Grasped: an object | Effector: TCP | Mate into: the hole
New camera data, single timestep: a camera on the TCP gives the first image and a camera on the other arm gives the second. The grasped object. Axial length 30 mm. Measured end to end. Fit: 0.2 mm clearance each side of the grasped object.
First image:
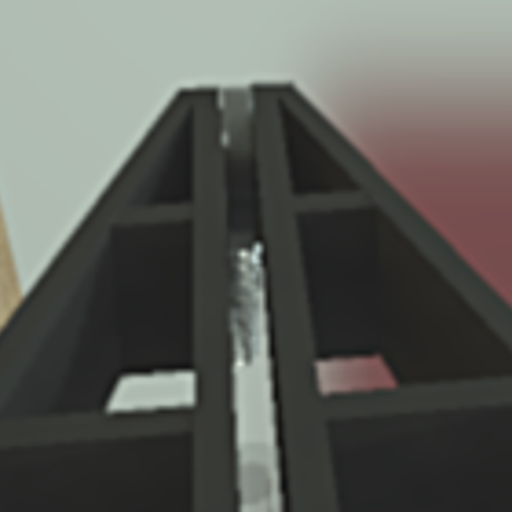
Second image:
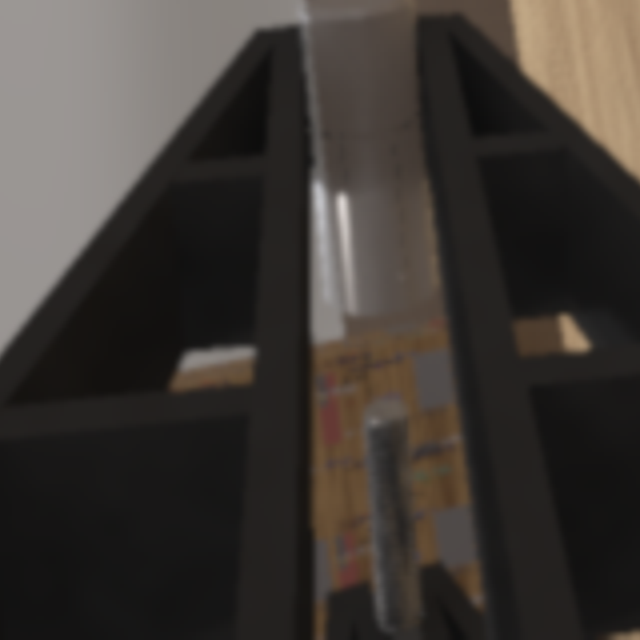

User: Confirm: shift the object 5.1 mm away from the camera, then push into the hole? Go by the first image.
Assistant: No. That move goes the wrong way. Move the object 5.1 mm toward the camera. Then push it straight in.

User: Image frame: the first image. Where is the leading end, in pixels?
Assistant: (240, 351)

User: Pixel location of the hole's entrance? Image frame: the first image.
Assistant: (249, 482)

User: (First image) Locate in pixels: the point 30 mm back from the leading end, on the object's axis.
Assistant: (239, 120)

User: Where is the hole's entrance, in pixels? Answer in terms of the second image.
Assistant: (381, 288)

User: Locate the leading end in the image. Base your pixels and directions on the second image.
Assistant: (385, 409)

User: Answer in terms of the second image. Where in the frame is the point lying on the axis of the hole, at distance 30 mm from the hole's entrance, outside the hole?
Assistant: (411, 629)

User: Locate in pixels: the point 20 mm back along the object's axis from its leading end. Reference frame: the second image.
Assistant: (400, 628)

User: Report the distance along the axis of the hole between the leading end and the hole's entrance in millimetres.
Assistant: 13.3 mm

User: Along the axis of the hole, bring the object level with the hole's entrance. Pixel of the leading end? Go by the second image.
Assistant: (372, 263)

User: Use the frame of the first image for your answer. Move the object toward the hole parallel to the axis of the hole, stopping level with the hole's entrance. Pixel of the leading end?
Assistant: (242, 438)
